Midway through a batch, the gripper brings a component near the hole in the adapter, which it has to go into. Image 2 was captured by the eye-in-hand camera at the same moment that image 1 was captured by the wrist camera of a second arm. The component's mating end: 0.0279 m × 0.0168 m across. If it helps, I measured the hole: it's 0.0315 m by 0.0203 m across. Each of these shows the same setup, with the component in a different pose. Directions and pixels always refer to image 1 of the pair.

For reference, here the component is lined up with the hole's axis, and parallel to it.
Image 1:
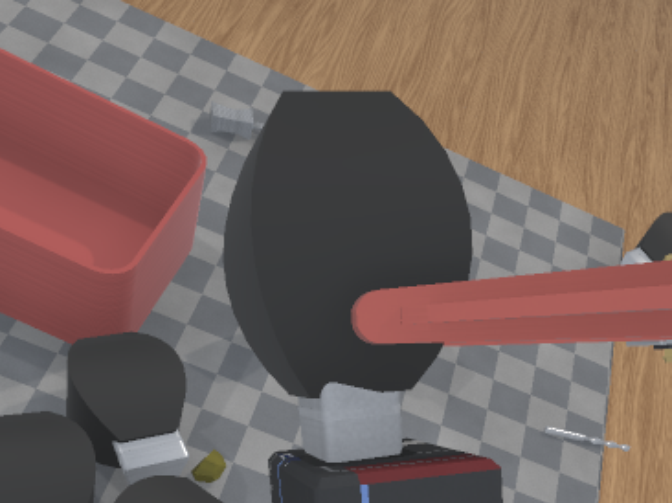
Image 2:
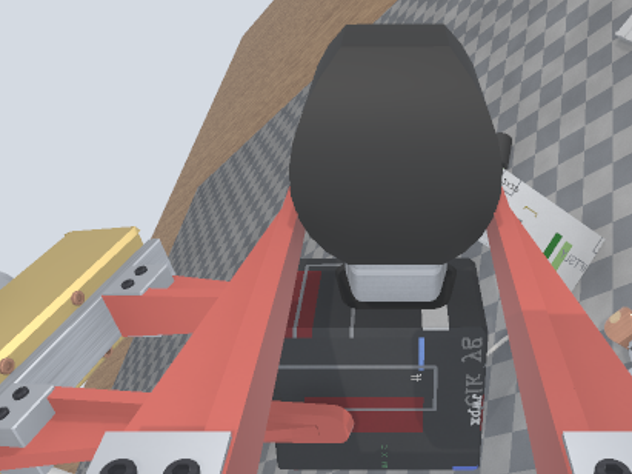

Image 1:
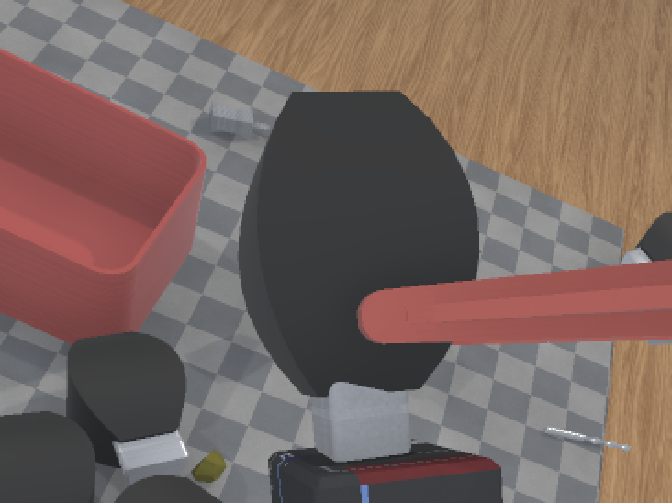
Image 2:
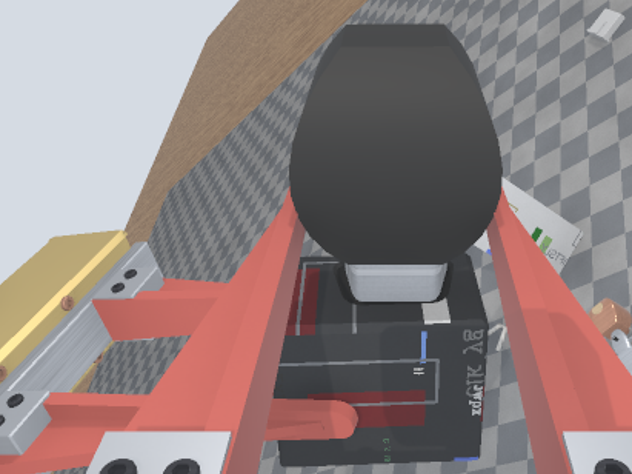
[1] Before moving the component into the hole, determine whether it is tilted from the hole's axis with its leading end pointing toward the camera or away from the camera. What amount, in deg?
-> 0°
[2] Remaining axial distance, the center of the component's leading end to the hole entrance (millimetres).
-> 0.1 mm
